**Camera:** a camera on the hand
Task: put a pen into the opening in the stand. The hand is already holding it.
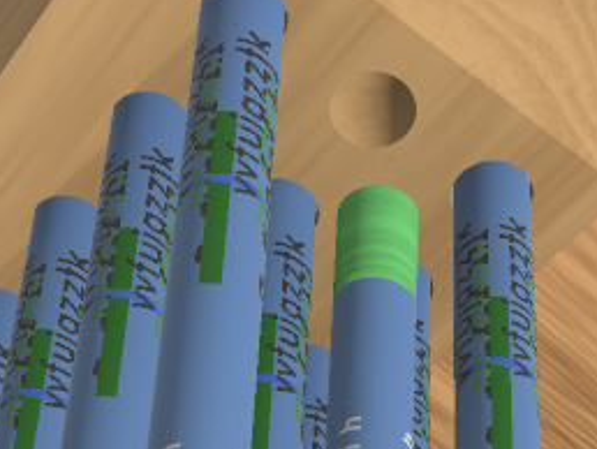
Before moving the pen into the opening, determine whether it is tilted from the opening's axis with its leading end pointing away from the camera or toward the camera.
Toward
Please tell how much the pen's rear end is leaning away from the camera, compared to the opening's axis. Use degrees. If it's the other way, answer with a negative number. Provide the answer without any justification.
6
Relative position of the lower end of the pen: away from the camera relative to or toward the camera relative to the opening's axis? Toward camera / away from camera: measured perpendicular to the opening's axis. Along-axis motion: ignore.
Away
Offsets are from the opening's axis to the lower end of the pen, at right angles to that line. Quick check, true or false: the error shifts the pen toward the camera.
False
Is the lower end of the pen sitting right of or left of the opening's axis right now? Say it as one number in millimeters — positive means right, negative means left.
0.8
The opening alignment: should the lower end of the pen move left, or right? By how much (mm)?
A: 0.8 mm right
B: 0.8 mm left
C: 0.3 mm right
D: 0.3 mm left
B
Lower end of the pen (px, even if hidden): (378, 209)
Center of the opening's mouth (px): (373, 110)
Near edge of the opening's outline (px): (374, 71)
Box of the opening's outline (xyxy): [329, 71, 416, 147]
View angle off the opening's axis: 36°
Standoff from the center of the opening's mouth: 9.5 mm
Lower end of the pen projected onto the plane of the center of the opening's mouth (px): (379, 149)
